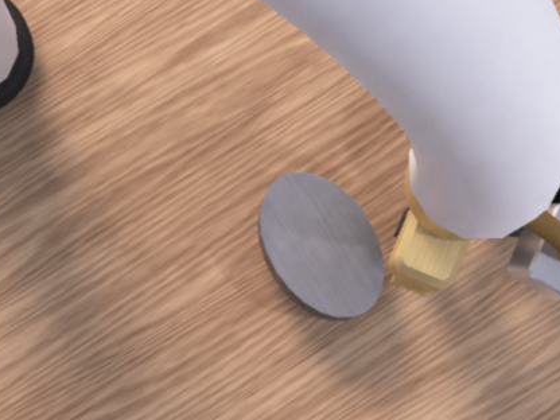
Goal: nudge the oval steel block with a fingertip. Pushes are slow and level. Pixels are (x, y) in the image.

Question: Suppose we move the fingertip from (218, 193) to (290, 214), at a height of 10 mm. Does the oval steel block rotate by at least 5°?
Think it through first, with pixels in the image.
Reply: In the image, it goes mostly right.
The center of mass is at (319, 247).
The push's line passes above the center of mass.
Pushing right, above the center of mass, turns it clockwise.
Answer: Yes.
